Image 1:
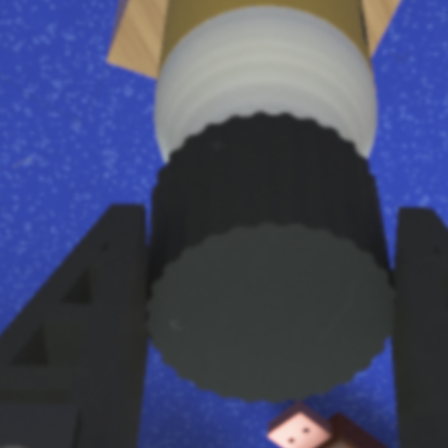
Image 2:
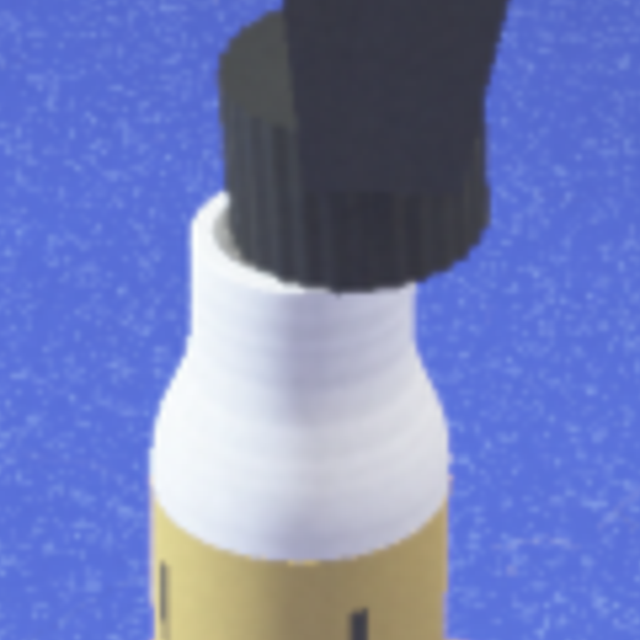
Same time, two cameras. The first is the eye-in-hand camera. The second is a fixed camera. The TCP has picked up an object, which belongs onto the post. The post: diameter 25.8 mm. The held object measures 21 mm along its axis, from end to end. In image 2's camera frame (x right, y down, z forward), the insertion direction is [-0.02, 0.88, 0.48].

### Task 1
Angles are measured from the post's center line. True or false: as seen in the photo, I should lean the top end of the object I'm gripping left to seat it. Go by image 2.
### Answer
False
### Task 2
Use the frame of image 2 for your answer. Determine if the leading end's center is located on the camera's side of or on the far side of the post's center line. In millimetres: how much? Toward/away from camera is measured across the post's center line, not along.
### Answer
0 mm
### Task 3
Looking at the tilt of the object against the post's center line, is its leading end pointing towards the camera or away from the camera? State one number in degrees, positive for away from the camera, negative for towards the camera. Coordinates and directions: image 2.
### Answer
2.2
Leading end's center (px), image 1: (264, 204)
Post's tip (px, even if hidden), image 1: (265, 236)
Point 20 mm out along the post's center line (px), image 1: (266, 335)
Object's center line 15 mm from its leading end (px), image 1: (269, 282)
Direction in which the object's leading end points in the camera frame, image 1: [-0.02, -0.64, 0.77]
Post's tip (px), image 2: (303, 229)
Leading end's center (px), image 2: (359, 219)
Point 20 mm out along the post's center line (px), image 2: (305, 78)
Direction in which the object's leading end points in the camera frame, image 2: [0.05, 0.86, 0.51]
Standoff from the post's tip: 1 mm
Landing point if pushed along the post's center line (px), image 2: (359, 229)
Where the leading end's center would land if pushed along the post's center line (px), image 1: (264, 198)
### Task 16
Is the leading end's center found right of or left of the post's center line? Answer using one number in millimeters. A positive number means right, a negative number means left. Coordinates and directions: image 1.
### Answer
0
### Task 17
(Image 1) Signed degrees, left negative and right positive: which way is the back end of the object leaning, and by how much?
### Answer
+2.1°
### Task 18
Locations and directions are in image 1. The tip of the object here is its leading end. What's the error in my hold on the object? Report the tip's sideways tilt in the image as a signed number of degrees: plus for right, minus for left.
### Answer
-2.1°
